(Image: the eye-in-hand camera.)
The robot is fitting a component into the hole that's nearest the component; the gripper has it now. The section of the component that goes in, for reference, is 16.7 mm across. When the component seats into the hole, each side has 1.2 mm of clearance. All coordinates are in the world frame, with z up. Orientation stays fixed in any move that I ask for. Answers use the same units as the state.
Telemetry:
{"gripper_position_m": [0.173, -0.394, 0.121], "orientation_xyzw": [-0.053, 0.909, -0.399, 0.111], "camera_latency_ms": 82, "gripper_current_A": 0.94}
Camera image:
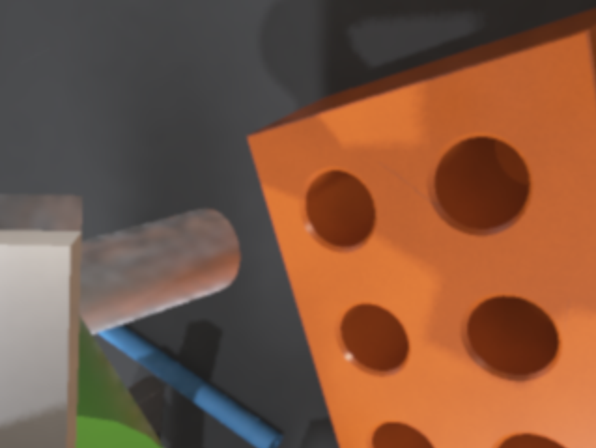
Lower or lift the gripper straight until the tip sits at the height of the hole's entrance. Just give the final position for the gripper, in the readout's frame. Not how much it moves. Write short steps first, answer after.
Now at [0.173, -0.394, 0.121]
Move by [0.000, 0.000, -0.045]
x: 0.173 + 0.000 = 0.173
y: -0.394 + 0.000 = -0.394
z: 0.121 - 0.045 = 0.076
=> [0.173, -0.394, 0.076]
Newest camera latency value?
82 ms
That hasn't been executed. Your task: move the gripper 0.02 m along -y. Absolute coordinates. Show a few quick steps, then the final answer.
Now at [0.173, -0.394, 0.121]
Move by [0.000, -0.020, 0.000]
x: 0.173 + 0.000 = 0.173
y: -0.394 - 0.020 = -0.414
z: 0.121 + 0.000 = 0.121
=> [0.173, -0.414, 0.121]
